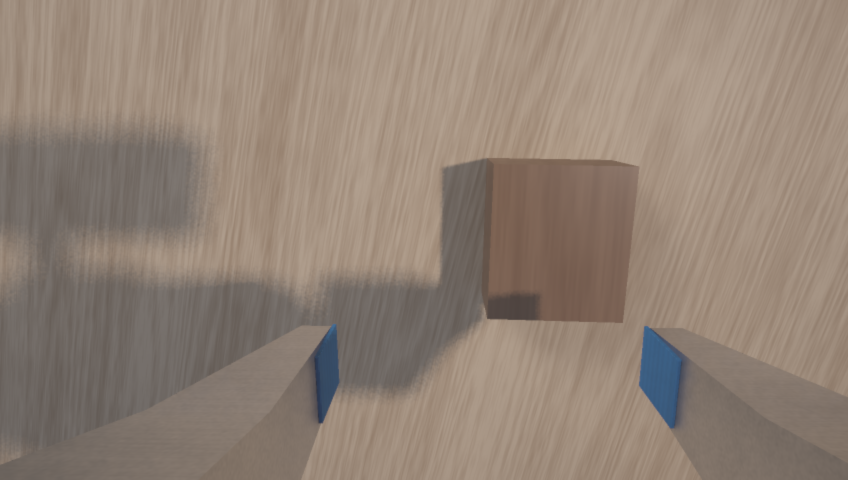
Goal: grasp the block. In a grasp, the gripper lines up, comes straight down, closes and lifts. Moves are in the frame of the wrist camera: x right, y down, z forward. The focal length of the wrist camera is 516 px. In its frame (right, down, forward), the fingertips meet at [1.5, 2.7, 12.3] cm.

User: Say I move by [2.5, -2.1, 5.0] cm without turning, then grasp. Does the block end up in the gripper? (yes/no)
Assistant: yes

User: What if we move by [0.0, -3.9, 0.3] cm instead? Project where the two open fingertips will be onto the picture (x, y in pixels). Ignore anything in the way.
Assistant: [340, 191] and [635, 190]

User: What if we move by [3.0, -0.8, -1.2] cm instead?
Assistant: [464, 330] and [803, 333]

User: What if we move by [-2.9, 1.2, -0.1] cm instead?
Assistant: [214, 403] and [517, 407]
